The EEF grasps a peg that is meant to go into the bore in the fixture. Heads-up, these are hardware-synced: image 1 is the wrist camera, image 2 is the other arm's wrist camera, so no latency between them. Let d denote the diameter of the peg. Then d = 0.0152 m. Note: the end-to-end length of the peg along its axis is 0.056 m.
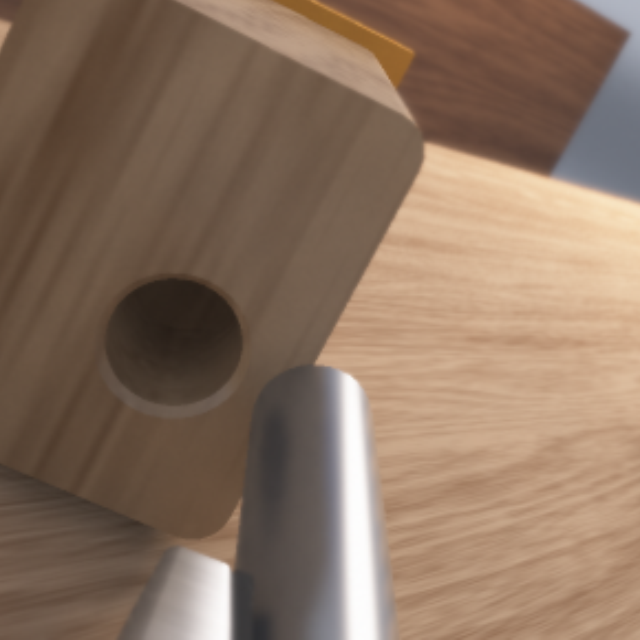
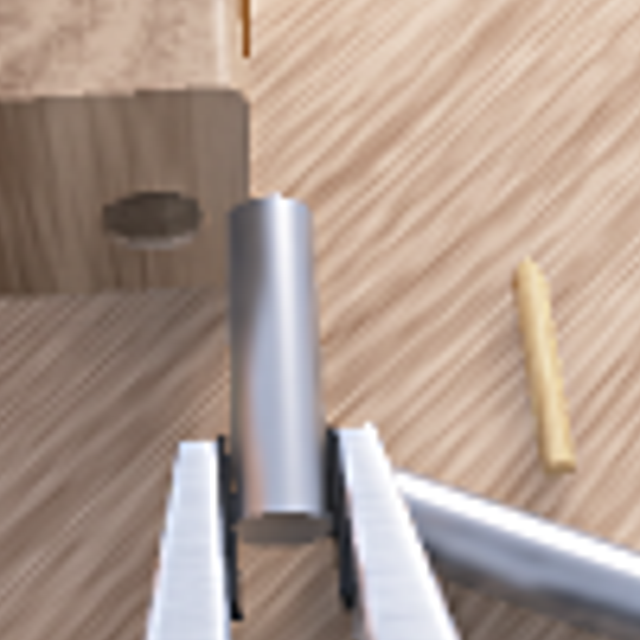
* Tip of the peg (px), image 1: [312, 421]
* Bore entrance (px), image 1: [173, 346]
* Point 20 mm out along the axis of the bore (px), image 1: [155, 429]
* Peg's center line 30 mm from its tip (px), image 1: [312, 570]
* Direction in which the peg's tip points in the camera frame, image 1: [-0.03, -0.19, 0.98]
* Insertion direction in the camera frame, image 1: [-0.06, -0.21, 0.98]
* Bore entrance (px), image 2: [154, 221]
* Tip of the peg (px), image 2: [270, 220]
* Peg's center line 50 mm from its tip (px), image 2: [280, 492]
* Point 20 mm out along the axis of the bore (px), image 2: [159, 325]
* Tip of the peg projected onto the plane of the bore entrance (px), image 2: [270, 217]
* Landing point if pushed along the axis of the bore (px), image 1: [312, 419]
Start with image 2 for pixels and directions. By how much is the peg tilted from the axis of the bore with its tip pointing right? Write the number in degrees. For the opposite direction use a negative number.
2
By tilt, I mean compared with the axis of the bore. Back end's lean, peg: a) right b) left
b
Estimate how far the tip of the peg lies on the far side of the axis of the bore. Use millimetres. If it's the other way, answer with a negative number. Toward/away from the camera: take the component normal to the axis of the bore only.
1.3
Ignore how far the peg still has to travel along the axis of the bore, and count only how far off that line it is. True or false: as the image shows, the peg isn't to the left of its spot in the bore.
True
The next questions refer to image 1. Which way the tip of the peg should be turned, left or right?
It should be turned to the left.
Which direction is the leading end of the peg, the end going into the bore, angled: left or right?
right
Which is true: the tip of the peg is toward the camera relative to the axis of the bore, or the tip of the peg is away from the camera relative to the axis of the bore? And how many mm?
Away, 9.0 mm
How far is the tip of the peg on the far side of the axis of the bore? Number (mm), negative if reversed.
9.0
